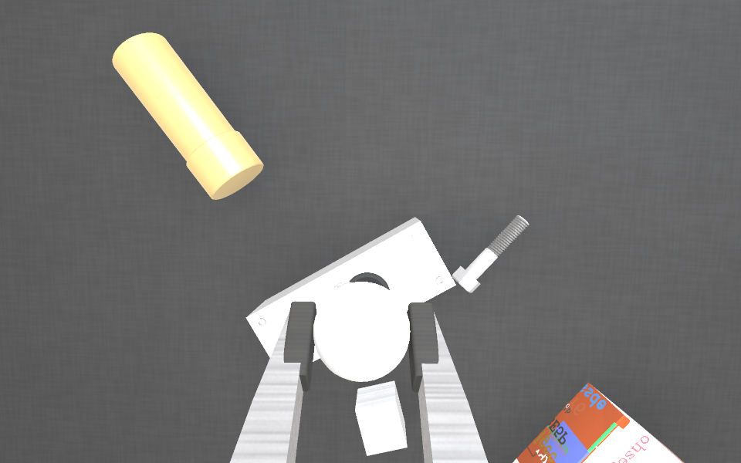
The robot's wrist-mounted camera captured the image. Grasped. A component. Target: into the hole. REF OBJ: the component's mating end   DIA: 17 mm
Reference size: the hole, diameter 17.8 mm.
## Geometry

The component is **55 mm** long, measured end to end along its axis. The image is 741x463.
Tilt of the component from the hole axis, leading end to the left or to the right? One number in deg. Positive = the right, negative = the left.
-15

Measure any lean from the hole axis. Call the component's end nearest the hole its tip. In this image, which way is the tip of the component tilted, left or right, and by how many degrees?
Left, 15 degrees
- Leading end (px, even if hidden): (344, 299)
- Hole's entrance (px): (367, 295)
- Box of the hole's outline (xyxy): [348, 277, 386, 314]
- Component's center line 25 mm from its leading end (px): (355, 318)
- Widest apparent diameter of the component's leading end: 35 px
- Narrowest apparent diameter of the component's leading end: 32 px
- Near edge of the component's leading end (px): (348, 283)
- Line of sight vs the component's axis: 19°
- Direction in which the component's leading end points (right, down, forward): [-0.22, -0.12, 0.97]

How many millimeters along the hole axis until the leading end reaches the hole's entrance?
Unclear when looking along the axis: probably 0 to 13 mm. A side view would help.
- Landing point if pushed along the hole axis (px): (346, 294)
